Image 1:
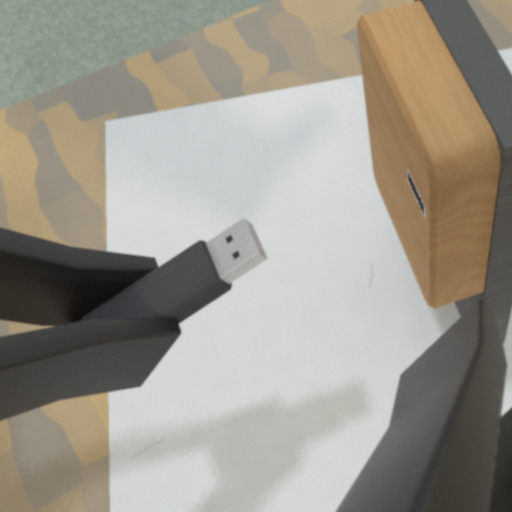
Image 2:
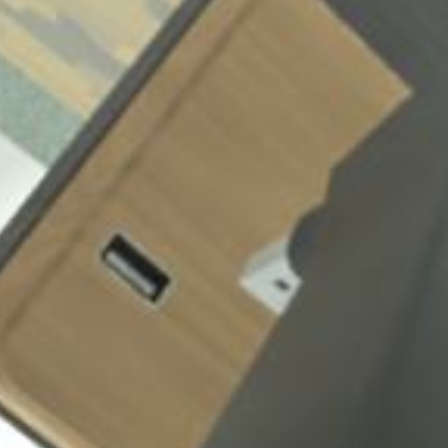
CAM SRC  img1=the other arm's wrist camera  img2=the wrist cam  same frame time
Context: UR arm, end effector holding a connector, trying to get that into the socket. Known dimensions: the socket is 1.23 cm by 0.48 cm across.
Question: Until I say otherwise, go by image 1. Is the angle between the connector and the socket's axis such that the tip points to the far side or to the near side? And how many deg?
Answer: 12.8° to the near side

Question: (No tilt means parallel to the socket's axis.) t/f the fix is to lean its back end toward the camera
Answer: true
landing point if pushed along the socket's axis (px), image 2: [140, 275]
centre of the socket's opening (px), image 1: [416, 193]
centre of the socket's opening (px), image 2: [135, 268]
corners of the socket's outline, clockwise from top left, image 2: [116, 231], [173, 279], [154, 305], [97, 257]
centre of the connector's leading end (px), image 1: [255, 238]
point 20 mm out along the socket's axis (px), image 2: [193, 276]

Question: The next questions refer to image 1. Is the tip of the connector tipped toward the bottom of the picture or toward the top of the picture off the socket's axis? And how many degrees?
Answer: 15.9° up

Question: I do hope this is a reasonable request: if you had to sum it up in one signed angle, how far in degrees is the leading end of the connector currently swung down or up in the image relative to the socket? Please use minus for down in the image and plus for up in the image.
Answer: +15.9°

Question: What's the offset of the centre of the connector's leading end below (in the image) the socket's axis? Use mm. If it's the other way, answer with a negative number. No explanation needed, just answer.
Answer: -1.3

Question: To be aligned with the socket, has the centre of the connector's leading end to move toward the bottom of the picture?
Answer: yes
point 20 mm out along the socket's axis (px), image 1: [344, 215]
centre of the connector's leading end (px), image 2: [278, 295]
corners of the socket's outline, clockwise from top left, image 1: [407, 170], [424, 205], [424, 216], [408, 180]
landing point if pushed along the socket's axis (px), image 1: [414, 188]
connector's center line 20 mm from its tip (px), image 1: [191, 280]

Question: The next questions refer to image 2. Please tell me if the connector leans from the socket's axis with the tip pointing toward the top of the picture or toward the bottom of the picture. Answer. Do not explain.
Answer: down

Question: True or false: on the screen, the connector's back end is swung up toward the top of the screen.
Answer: True
